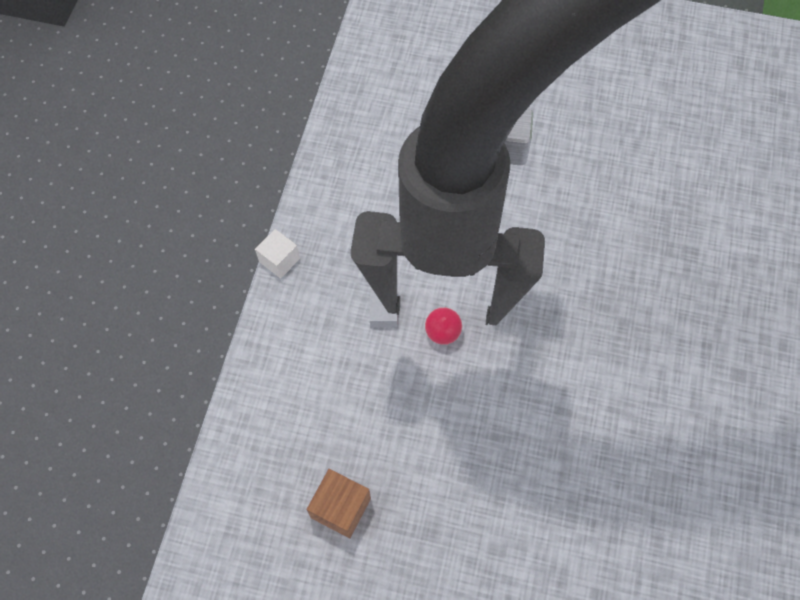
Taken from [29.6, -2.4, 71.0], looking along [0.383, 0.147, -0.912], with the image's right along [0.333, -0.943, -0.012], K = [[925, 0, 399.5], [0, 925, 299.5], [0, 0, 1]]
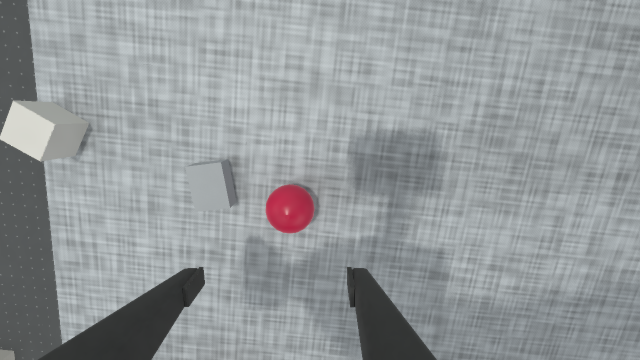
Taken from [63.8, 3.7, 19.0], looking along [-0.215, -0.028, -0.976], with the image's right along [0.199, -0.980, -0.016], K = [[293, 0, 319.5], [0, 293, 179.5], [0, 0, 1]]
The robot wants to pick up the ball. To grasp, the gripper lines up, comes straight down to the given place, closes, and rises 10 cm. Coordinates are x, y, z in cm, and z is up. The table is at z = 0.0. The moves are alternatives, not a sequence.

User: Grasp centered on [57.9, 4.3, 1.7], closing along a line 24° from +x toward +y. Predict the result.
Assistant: It's held firmly, and lifts cleanly.

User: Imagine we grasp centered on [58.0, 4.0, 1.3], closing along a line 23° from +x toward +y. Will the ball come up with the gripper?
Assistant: Yes

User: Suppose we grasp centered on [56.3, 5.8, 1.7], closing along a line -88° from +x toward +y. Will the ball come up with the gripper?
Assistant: No

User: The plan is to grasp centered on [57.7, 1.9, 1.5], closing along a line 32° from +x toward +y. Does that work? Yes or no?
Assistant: No

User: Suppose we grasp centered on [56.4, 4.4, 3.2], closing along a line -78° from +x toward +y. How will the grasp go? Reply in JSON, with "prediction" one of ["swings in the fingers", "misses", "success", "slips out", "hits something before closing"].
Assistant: {"prediction": "misses"}

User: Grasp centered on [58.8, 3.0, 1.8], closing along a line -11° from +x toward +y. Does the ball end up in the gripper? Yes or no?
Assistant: No

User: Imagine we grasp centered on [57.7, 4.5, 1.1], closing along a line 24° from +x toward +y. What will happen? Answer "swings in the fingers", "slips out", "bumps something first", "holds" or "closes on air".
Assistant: holds

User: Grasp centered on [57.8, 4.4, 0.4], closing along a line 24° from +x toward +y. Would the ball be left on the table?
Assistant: No.
